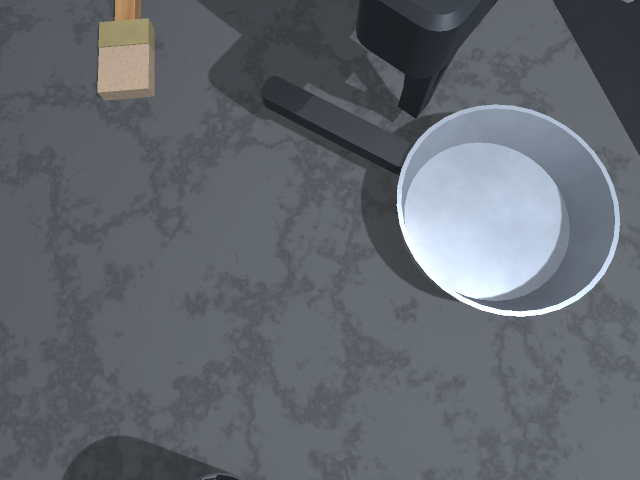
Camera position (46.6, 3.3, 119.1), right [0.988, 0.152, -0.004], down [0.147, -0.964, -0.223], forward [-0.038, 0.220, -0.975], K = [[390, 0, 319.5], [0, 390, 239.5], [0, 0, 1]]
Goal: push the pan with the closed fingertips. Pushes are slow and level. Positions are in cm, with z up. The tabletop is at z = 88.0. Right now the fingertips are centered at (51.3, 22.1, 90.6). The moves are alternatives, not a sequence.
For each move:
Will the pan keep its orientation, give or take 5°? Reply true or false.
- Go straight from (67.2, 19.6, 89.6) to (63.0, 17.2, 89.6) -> true
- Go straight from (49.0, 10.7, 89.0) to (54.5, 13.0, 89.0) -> true
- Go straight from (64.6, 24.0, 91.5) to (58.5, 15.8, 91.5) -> true
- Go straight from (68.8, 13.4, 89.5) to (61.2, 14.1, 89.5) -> true
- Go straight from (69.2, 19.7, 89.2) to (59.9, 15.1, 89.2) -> true
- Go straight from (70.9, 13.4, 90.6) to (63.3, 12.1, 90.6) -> false
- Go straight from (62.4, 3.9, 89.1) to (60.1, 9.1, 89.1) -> true
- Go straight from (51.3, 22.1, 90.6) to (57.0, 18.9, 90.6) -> false
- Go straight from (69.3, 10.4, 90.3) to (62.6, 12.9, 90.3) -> true
